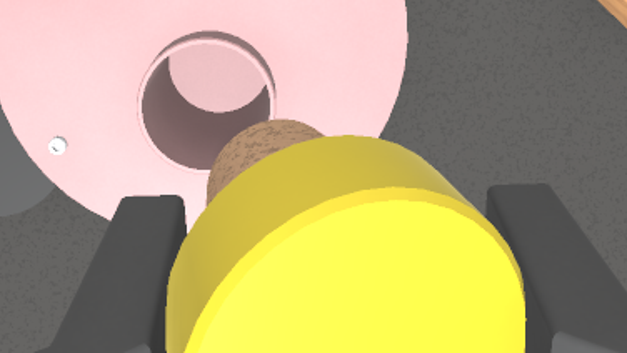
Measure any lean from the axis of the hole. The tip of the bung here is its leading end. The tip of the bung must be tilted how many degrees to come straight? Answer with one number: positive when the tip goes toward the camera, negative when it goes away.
-2°
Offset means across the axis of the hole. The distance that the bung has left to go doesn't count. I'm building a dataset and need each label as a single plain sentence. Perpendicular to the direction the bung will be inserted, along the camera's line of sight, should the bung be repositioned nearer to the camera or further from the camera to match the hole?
It should be repositioned further from the camera.
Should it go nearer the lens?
No
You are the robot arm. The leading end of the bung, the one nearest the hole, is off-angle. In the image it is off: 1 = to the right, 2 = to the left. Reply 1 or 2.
2
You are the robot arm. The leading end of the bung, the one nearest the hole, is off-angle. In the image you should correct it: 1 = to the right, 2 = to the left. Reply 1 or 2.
1
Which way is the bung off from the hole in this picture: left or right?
right
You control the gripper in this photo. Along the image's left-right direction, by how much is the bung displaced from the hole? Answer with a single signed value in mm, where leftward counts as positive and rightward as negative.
-16.0 mm
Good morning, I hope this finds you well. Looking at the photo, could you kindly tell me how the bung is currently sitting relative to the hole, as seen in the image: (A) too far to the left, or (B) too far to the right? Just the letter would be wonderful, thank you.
B
